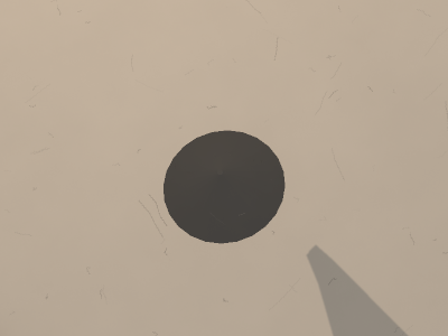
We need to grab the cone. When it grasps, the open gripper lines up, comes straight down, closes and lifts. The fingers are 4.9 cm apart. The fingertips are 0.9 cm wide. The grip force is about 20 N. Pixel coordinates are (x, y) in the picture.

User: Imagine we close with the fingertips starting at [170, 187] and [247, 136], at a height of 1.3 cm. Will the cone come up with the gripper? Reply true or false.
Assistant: false
